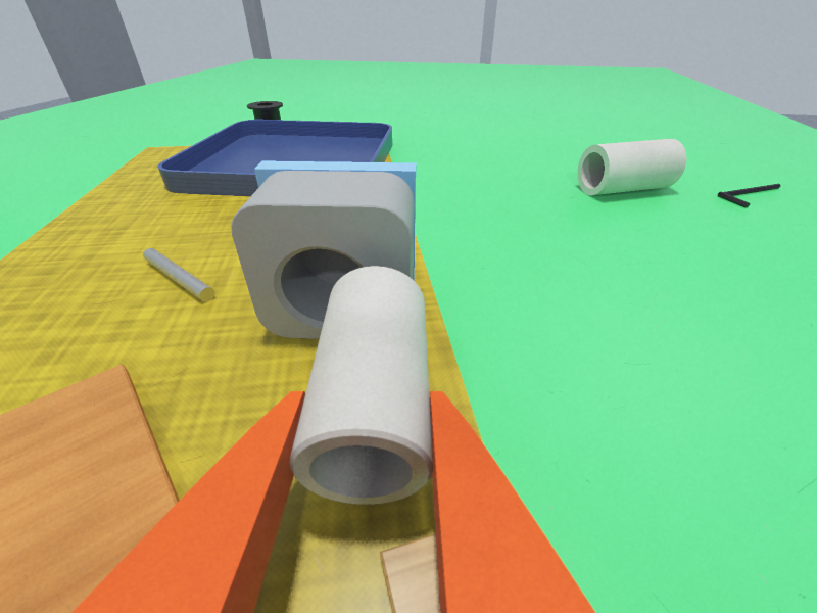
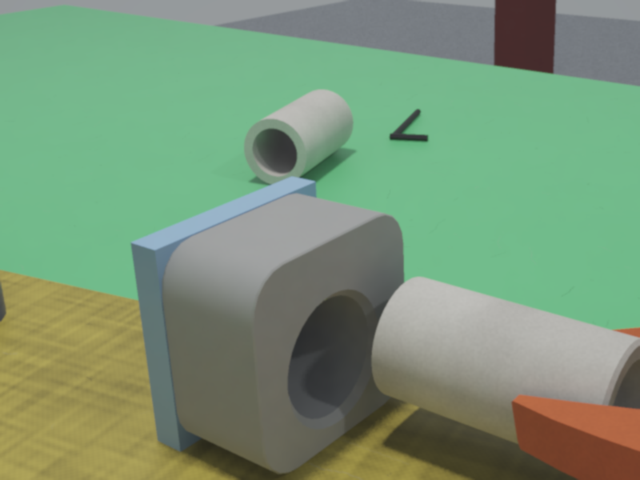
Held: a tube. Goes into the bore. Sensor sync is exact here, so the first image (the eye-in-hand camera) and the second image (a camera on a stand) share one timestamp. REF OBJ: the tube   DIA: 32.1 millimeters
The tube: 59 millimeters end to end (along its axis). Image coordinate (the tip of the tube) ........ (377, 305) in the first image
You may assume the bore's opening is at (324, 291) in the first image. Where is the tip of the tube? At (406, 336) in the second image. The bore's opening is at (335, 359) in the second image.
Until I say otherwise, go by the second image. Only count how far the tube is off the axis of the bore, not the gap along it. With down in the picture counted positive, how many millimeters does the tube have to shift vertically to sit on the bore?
11.4 mm

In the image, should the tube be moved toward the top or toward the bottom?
Bottom

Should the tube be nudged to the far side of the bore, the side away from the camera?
No

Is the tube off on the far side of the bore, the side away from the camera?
Yes

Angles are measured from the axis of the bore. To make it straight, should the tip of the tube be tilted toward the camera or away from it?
The tip should be tilted 2.9° away from the camera.

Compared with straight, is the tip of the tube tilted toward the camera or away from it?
The tip is tilted 2.9° toward the camera.

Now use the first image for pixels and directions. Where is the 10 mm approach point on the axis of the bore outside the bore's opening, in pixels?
(318, 308)

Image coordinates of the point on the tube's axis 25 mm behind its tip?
(372, 360)

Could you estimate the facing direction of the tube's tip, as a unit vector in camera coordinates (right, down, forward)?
[0.00, -0.64, 0.77]

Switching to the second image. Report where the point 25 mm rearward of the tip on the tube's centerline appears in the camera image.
(492, 364)

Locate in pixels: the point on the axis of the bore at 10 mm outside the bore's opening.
(367, 370)

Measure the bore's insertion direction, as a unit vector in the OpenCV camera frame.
[-0.77, -0.20, 0.61]

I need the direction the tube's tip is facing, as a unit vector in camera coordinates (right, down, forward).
[-0.79, -0.22, 0.57]

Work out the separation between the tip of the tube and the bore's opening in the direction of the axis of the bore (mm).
8.0

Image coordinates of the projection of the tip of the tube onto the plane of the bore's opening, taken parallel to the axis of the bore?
(381, 328)

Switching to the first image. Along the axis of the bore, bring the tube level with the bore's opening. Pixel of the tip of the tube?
(379, 291)

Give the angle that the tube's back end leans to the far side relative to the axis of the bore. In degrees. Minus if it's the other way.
1.1

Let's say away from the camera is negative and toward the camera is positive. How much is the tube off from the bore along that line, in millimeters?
+6.0 mm

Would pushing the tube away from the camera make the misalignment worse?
No
